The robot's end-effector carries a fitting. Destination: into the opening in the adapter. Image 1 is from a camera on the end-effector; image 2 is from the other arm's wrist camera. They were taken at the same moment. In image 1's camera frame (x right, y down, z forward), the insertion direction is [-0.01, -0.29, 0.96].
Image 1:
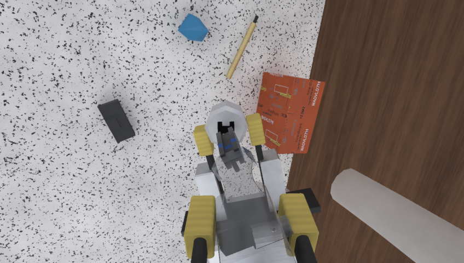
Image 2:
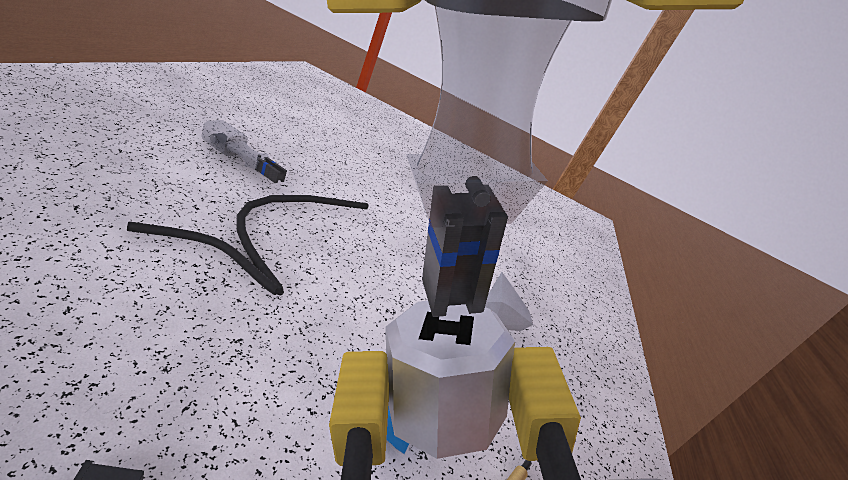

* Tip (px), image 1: (227, 136)
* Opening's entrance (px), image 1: (226, 129)
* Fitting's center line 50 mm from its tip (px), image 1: (242, 197)
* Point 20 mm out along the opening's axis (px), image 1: (225, 139)
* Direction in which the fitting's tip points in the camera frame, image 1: [-0.14, -0.50, 0.85]
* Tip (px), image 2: (451, 296)
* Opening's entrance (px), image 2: (447, 327)
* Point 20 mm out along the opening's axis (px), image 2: (450, 241)
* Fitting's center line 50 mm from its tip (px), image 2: (501, 30)
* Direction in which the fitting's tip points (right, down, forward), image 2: [-0.09, 0.79, 0.61]
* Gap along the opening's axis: 8.5 mm
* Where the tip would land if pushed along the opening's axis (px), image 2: (450, 331)
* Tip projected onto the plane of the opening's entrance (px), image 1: (227, 132)
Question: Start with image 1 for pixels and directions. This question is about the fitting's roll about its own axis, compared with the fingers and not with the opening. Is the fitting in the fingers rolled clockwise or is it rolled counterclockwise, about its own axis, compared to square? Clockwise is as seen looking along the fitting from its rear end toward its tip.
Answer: Counterclockwise
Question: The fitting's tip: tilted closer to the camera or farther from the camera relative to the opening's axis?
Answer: Closer
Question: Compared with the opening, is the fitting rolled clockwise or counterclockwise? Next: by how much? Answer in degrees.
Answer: Counterclockwise, 22.6°
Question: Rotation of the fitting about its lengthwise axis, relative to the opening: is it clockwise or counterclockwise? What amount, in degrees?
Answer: Counterclockwise, 22.6°
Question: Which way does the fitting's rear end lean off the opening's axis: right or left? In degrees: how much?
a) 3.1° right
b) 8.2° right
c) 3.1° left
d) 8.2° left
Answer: b
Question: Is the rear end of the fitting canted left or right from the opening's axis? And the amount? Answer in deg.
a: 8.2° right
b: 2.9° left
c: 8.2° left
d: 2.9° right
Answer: a
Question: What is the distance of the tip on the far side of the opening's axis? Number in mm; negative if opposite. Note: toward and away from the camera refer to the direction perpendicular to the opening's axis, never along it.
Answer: 1.5
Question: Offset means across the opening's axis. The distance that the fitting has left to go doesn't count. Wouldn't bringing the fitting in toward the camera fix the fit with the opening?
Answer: Yes
